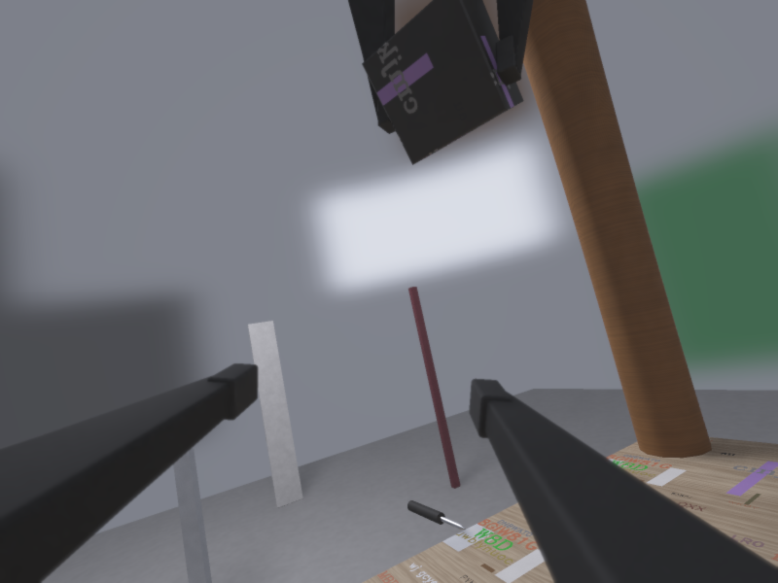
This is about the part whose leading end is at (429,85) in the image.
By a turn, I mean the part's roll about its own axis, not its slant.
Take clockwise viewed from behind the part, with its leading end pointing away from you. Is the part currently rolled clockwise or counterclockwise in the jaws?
Clockwise
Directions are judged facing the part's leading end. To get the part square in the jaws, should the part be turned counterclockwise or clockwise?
Clockwise
